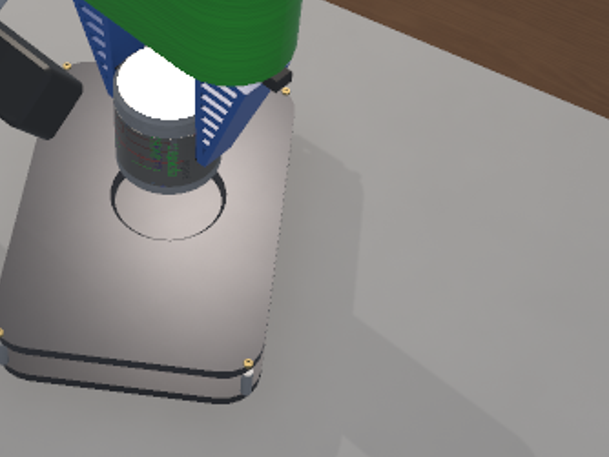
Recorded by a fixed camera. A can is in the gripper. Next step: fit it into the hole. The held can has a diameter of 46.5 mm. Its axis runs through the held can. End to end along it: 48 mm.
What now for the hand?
It's lined up and straight, so push it straight in.
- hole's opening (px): (168, 194)
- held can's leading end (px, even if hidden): (168, 156)
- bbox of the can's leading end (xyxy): [120, 120, 216, 194]
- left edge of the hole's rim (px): (114, 194)
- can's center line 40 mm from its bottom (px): (168, 93)
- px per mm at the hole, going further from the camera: 1.7
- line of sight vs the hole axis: 39 degrees
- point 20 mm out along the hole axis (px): (168, 166)
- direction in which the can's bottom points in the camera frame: [-0.03, 0.56, 0.83]
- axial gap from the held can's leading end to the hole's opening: 26.6 mm
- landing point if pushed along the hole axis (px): (168, 195)
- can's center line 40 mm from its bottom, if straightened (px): (168, 93)
